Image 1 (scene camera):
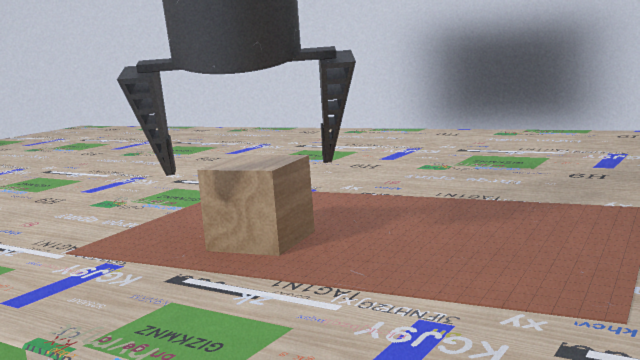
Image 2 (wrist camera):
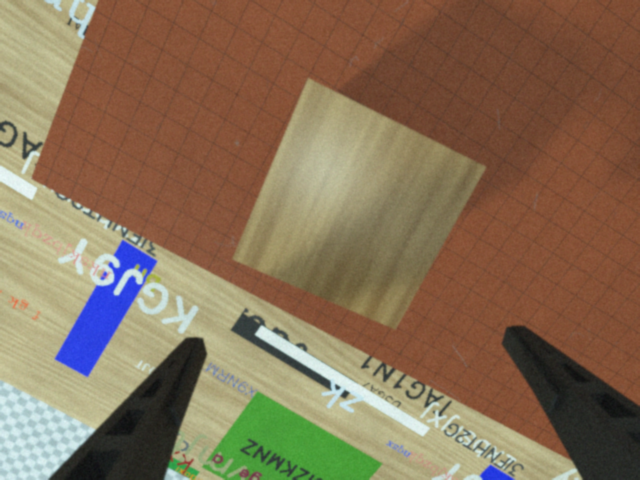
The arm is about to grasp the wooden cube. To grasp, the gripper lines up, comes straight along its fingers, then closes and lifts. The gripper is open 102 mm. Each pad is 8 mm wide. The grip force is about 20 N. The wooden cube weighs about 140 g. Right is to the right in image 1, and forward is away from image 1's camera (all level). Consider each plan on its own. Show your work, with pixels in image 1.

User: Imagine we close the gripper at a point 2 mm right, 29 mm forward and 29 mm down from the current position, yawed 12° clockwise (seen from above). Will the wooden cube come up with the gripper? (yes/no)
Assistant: Open fingertips: [194, 200] and [327, 195]
Their height above the table: 37 mm
Way in: clear.
The fingers overlap it by 27 mm from their tips.
Width at the pads: 64 mm
Once gripped, the pads press on it about 5° from head-on.
Weight: about 140 g
Center of mass: [258, 202]
The pads can hold that.
Answer: yes

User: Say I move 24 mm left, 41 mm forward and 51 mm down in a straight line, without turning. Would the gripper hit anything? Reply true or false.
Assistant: Path of the gripper's tip: [249, 166] to [230, 224]
Height above the table: 67 mm to 16 mm
After 56 mm, a finger hits the wooden cube at [301, 205].
Answer: true

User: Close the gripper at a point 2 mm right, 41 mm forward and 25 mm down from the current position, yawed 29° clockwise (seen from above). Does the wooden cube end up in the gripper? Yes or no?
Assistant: Open fingertips: [205, 187] and [321, 190]
Their height above the table: 42 mm
Way in: clear.
The fingers overlap it by 22 mm from their tips.
Width at the pads: 62 mm
Once gripped, the pads press on it head-on.
Weight: about 140 g
Center of mass: [258, 202]
The pads can hold that.
Answer: Yes

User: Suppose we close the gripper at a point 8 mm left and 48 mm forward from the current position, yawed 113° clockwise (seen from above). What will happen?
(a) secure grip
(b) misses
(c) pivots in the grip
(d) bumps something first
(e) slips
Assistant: Open fingertips: [214, 169] and [272, 145]
Their height above the table: 66 mm
Way in: clear.
Between the pads: nothing. They close 3 mm short of it.
Answer: b

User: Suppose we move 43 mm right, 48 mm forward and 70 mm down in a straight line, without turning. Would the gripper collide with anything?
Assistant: Path of the gripper's tip: [249, 166] to [318, 239]
Height above the table: 67 mm to -3 mm
After 43 mm, a finger hits the wooden cube at [213, 204].
Answer: Yes

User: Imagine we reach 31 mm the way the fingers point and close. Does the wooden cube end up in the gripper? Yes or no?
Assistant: Open fingertips: [182, 211] and [325, 199]
Their height above the table: 37 mm
Way in: clear.
The fingers overlap it by 26 mm from their tips.
They meet a corner or a slope.
That's too steep for friction to hold.
Answer: No

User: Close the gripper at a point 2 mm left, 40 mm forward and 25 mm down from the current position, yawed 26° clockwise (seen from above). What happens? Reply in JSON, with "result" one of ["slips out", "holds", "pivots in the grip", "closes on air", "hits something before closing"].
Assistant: Open fingertips: [199, 188] and [317, 190]
Their height above the table: 42 mm
Way in: clear.
The fingers overlap it by 22 mm from their tips.
Width at the pads: 61 mm
Once gripped, the pads press on it head-on.
Weight: about 140 g
Center of mass: [258, 202]
The pads can hold that.
Answer: {"result": "holds"}

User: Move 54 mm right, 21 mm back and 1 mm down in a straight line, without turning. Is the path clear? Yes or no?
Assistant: Path of the gripper's tip: [249, 166] to [328, 168]
Height above the table: 67 mm to 65 mm
Nothing is in the way.
Answer: Yes
